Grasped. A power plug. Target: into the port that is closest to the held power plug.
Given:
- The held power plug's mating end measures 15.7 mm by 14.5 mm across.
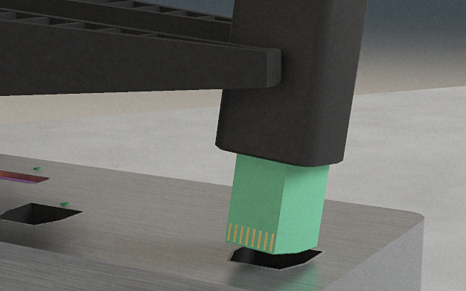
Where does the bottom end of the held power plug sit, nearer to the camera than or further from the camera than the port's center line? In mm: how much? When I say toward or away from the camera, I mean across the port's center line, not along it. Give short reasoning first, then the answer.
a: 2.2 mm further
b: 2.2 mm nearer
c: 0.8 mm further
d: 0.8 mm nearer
Bottom at (266,243), port at (272,255)
Gap along the axis ≈ 3.1 mm
Pushed straight in, it lands at (266,258)
Its miss has a component of 3.3 px nearer to the camera
Scale that way ≈ 1.52 px/mm
Offset = 3.3 / 1.52 = 2.2 mm
Answer: b
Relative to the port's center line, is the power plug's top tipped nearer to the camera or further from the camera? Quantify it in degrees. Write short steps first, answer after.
If it were straight, the power plug would be seen about 73° from end-on
It's seen about 77° from end-on
Its top leans 77 - 73 = 4° further from the camera, so its bottom points nearer to the camera
Answer: Further, 4°
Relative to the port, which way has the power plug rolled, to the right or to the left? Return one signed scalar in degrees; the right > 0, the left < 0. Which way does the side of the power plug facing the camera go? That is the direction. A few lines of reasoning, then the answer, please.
Across its bottom, its midline runs from (232,234) to (301,252)
Matched to the port, that would run from (232,234) to (301,252)
So it's rolled about 0°
Answer: 0
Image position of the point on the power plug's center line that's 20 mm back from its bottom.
(280,145)
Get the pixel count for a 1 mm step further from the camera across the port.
1.5
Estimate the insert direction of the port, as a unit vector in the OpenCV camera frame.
[0.00, 0.97, 0.25]
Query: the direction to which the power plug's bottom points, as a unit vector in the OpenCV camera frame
[-0.14, 0.98, 0.17]
